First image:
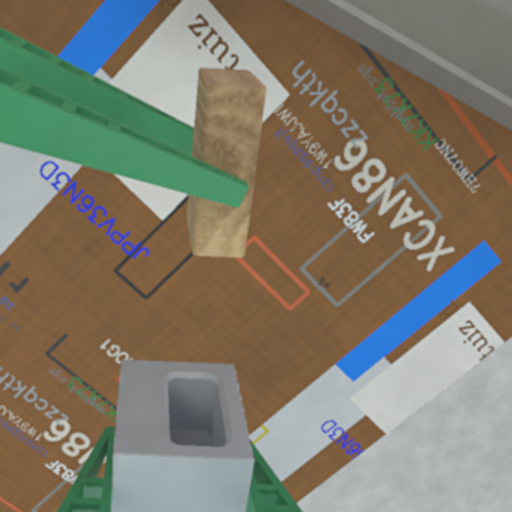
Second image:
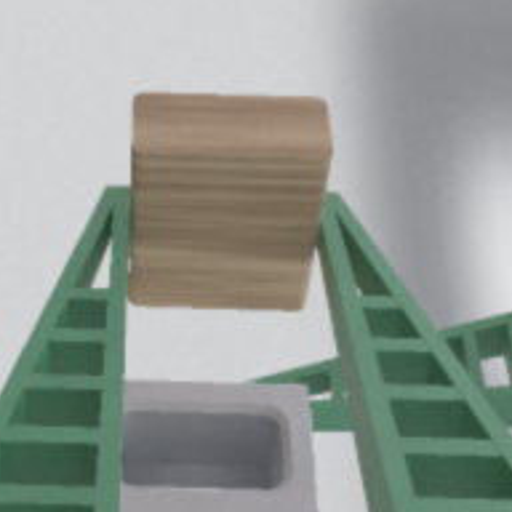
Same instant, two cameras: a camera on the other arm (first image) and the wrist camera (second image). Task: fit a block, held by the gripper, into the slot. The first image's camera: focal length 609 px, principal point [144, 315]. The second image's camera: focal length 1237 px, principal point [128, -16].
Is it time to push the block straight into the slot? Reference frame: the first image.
Yes. It's lined up and straight, so slide it straight in.

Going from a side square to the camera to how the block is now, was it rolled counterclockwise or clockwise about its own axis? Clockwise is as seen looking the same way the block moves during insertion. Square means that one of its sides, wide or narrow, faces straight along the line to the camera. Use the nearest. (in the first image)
Counterclockwise
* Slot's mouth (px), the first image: [195, 405]
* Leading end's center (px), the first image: [213, 233]
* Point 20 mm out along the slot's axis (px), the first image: [202, 340]
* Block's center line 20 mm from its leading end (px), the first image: [223, 142]
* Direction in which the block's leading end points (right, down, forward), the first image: [-0.04, 0.88, 0.48]
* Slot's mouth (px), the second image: [199, 445]
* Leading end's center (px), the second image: [216, 277]
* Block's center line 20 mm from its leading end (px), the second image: [224, 189]
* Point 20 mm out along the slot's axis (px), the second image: [206, 381]
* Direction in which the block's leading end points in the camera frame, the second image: [-0.01, 0.76, 0.65]
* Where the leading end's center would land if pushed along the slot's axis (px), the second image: [199, 445]
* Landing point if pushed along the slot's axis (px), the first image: [195, 405]
